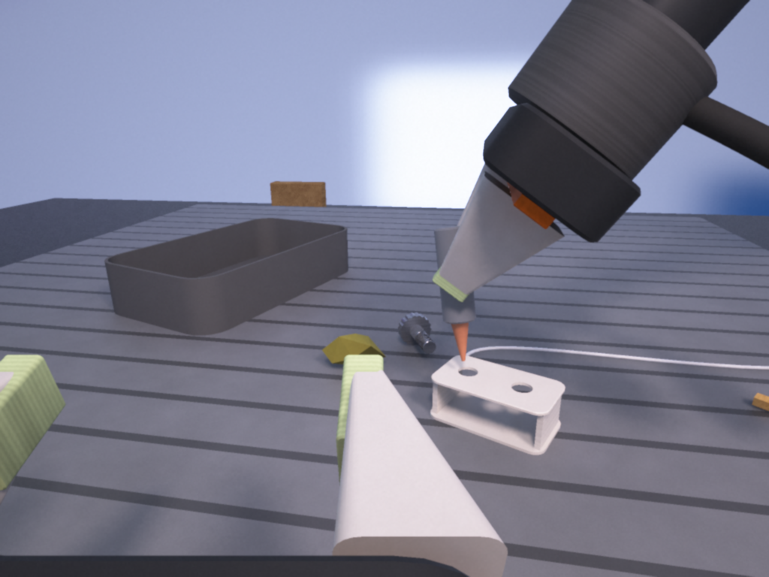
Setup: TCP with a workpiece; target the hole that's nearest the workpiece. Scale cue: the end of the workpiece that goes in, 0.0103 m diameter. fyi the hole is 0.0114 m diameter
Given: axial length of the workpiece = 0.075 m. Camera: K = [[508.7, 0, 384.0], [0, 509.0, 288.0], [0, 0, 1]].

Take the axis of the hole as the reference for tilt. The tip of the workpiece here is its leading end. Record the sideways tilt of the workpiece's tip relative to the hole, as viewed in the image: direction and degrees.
Right, 8°
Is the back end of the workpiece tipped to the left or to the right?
left
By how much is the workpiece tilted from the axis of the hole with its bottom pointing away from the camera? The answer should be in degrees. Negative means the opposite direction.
-10
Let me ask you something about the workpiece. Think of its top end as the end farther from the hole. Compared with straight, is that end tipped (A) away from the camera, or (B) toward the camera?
A
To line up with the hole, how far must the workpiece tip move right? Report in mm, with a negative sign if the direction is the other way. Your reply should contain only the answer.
2.8
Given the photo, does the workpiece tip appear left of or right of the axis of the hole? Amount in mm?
2.8 mm left
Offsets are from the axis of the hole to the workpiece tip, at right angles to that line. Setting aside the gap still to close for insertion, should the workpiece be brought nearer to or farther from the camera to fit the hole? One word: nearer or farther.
farther
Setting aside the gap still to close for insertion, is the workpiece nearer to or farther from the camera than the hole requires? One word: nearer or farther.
nearer
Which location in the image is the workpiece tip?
(463, 360)
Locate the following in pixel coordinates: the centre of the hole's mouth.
(467, 371)
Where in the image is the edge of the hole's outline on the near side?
(467, 376)
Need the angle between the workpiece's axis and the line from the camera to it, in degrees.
74
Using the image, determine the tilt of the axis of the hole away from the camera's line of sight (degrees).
62
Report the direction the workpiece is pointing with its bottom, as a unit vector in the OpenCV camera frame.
[0.11, 0.98, 0.13]
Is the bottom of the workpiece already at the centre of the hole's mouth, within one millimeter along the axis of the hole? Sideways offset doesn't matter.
No
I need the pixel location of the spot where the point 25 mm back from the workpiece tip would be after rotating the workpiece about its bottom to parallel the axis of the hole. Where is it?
(465, 319)
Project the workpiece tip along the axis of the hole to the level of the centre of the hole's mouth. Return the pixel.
(462, 373)
